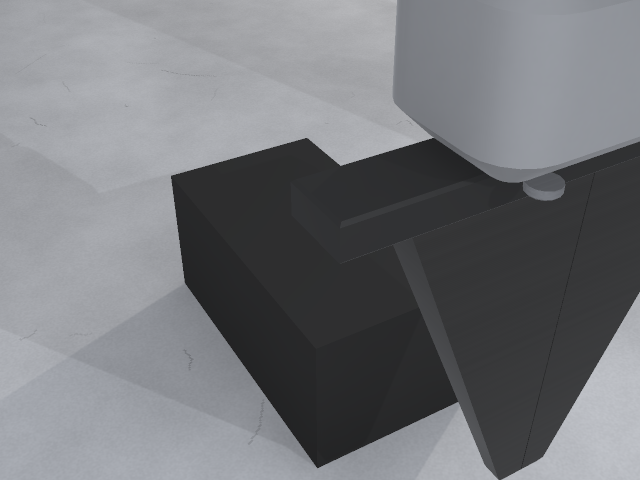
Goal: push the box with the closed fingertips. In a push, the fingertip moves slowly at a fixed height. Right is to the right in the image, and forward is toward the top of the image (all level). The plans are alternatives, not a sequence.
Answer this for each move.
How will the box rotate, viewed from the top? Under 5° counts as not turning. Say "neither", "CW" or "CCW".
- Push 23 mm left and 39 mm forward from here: neither
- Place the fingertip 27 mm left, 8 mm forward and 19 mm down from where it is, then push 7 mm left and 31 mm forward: neither
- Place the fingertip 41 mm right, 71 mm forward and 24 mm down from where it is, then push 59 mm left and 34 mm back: CW
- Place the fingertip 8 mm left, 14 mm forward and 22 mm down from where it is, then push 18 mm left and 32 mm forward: neither
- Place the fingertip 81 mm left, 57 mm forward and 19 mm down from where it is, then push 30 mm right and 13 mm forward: CW
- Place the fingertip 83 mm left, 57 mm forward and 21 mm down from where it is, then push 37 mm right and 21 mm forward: CW
